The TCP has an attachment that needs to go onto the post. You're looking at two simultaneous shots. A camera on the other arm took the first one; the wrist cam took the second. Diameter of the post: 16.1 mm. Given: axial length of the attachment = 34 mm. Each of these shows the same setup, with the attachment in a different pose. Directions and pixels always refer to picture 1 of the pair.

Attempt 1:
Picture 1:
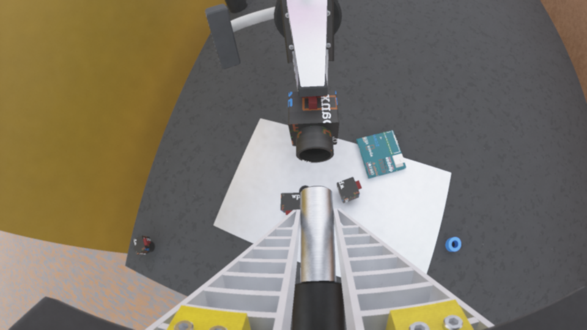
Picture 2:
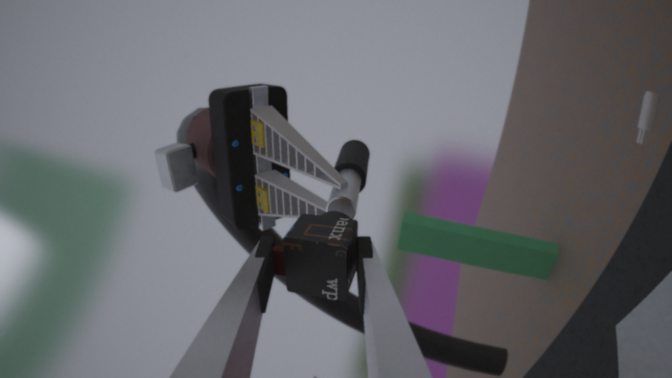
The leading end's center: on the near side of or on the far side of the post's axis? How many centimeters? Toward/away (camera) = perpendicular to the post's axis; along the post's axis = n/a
0.00 cm
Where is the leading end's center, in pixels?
[315, 155]
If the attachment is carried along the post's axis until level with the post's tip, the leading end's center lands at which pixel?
[316, 191]
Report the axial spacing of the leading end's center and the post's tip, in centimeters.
2.16

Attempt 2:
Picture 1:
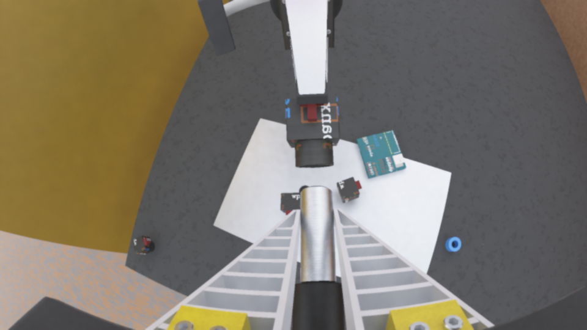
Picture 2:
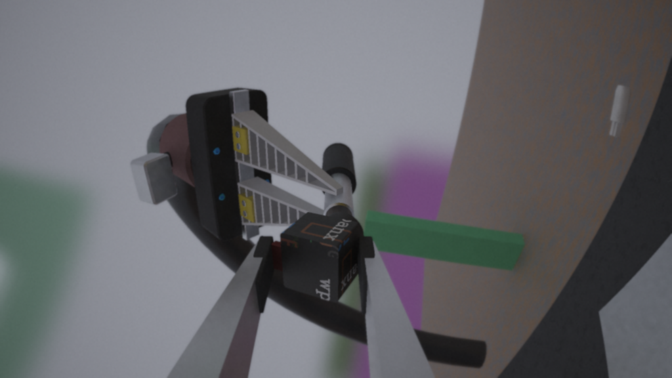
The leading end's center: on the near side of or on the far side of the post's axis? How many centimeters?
0.22 cm to the far side
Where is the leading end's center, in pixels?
[314, 166]
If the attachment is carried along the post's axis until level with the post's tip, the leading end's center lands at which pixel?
[315, 193]
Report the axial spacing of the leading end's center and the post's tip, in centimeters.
1.61

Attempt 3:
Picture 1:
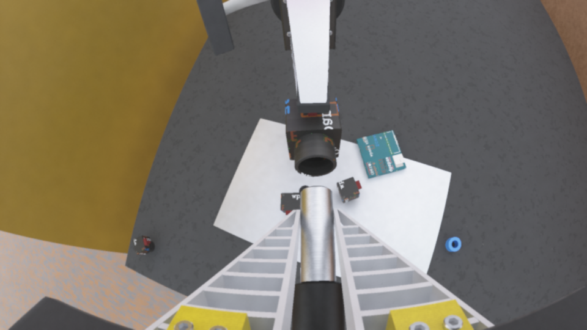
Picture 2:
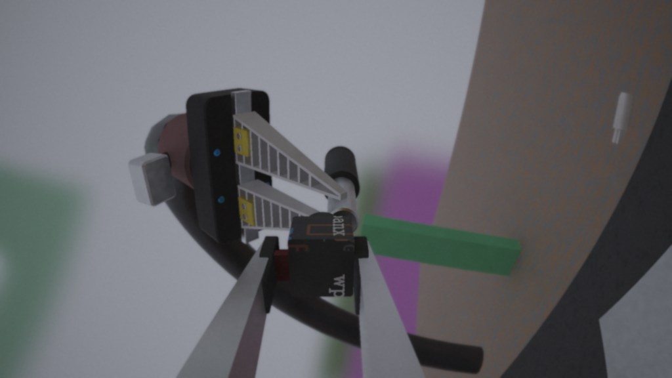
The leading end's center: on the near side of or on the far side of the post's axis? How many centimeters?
0.98 cm to the near side
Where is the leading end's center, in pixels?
[315, 166]
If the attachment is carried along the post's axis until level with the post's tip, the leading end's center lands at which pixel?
[316, 183]
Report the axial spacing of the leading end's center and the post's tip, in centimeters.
0.88
